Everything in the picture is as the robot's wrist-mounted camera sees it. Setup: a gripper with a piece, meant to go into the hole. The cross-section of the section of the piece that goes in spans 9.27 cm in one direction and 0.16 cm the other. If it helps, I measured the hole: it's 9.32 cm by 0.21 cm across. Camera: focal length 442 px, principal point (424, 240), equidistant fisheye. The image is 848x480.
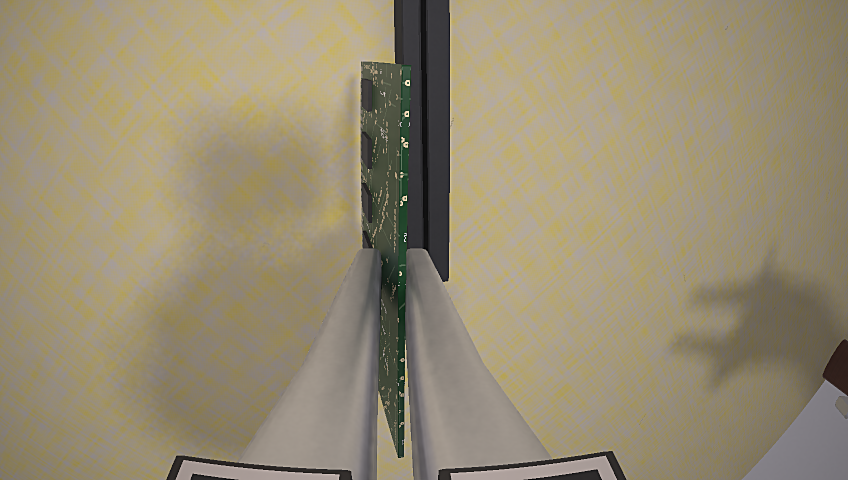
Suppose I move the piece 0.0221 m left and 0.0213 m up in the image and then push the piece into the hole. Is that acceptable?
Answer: No. That move goes the wrong way. Swing the piece's back end 3° right, pivoting on its leading end. Turn it 3° counterclockwise, as seen from its back end. Move the piece 0.0221 m right and 0.0213 m up in the image. Then push it straight in.
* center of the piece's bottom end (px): (364, 217)
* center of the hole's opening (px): (424, 138)
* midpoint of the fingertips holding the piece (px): (392, 270)
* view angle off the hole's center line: 21°
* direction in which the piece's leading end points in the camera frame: [-0.26, -0.40, 0.88]
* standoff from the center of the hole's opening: 0.0088 m
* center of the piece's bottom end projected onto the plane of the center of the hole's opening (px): (359, 208)
